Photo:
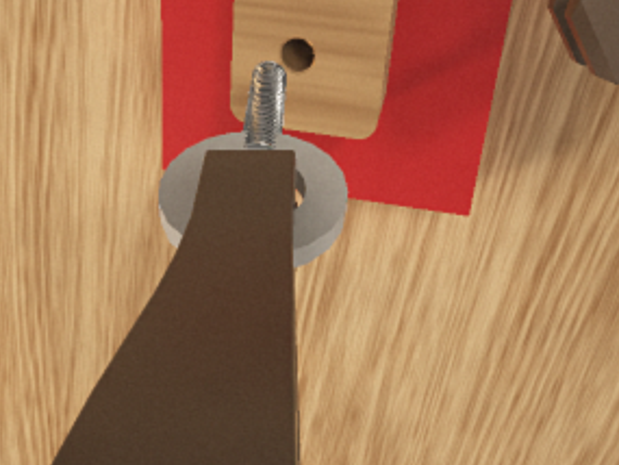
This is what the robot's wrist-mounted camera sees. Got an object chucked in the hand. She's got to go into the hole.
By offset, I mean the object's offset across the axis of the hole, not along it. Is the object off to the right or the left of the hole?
It's off to the left.
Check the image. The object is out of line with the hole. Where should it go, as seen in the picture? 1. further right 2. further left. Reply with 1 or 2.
1
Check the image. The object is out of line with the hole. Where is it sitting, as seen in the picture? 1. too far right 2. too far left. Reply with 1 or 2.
2
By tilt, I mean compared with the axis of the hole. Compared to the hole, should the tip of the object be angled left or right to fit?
Right.
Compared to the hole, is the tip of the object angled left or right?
Left.
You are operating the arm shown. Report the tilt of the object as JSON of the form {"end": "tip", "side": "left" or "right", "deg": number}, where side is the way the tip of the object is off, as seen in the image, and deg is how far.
{"end": "tip", "side": "left", "deg": 9}
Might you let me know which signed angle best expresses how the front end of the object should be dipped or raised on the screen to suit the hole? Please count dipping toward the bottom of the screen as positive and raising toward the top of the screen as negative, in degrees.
+18°
